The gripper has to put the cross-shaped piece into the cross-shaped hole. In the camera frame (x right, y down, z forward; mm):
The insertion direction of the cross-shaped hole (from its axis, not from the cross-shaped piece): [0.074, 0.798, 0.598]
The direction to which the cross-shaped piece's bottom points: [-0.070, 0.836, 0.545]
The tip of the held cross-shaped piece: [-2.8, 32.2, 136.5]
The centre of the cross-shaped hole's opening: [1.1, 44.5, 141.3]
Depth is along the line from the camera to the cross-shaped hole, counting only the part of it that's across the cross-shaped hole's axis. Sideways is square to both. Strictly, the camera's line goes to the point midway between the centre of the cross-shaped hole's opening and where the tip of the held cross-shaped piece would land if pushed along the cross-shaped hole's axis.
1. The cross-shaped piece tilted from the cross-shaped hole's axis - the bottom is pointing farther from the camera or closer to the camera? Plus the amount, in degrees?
closer, 3°
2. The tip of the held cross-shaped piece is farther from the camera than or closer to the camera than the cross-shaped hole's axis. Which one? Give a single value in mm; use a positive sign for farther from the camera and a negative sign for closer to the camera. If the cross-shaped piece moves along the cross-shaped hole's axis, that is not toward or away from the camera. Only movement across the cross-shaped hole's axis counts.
3.9
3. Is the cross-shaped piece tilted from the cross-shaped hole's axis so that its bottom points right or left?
left
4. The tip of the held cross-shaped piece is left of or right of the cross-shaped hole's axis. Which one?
left
